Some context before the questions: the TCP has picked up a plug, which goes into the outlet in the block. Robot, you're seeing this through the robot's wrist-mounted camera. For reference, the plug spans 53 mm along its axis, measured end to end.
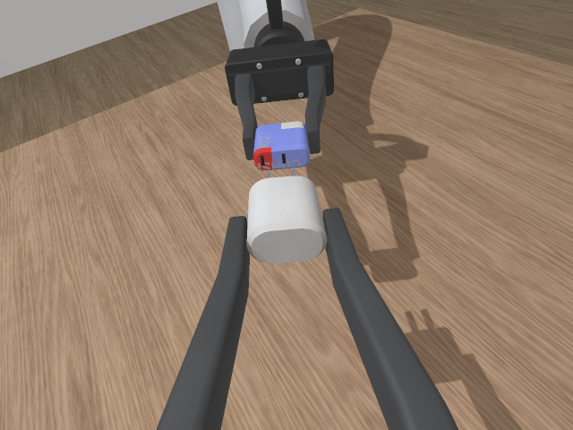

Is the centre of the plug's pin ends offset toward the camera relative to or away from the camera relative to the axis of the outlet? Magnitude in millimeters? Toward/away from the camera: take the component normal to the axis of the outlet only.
toward, 9 mm

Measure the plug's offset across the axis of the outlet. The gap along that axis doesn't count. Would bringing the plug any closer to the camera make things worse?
Yes

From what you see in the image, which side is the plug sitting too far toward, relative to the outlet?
The right

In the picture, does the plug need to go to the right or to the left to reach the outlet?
It needs to go to the left.

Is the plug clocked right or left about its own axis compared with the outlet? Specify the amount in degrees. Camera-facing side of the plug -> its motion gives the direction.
right, 2°

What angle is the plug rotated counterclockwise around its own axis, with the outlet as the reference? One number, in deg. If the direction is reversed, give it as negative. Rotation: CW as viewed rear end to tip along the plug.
-2

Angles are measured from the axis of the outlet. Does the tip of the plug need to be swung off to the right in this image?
Yes.

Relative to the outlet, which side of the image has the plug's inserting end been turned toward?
Left
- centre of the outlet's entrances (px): (273, 159)
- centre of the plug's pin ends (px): (281, 175)
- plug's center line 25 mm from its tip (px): (283, 204)
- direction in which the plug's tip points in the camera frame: [-0.06, -0.64, 0.77]
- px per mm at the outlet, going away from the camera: 1.5
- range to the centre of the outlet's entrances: 21.0 cm
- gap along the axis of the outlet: 30 mm
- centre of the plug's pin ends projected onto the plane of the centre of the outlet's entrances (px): (280, 145)
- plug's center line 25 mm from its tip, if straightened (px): (281, 205)
